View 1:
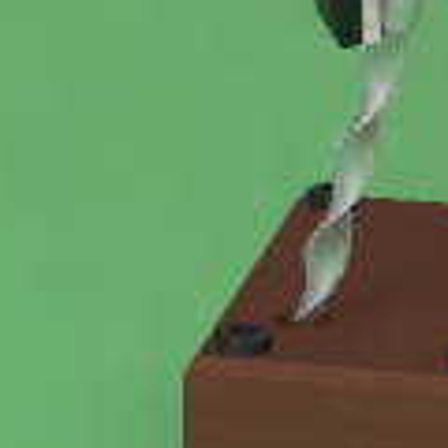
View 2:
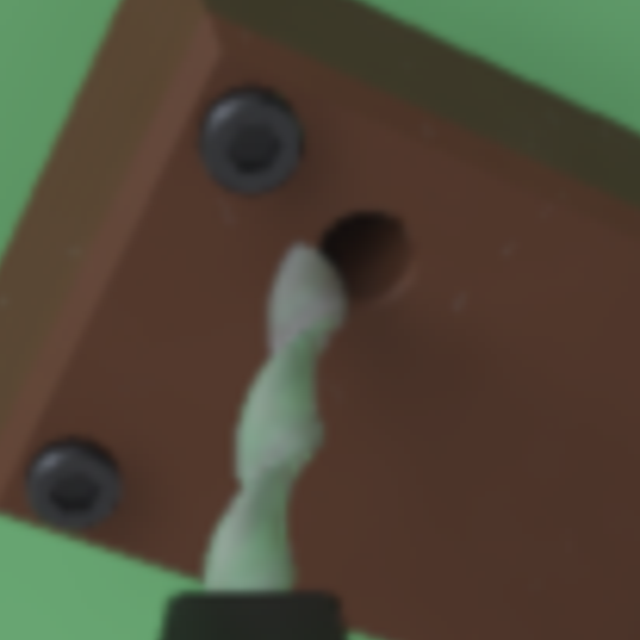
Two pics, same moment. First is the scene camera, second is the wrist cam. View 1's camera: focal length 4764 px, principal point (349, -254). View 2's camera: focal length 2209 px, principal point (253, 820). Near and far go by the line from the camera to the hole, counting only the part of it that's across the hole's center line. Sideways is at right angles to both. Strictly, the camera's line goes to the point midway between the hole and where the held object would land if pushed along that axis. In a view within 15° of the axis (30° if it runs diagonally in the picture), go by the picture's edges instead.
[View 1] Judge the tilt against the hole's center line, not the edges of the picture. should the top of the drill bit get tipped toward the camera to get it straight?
no

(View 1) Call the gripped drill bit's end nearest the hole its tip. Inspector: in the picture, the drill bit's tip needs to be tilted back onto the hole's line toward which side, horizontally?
Right

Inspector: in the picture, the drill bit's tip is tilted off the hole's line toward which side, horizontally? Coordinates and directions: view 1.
Left

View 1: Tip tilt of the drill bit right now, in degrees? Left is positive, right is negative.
+13°

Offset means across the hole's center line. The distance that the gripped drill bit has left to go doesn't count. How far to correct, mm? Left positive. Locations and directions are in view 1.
1 mm

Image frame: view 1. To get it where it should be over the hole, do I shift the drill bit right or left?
left

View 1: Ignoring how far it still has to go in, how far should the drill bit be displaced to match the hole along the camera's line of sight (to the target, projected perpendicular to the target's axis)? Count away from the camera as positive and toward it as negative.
+3 mm
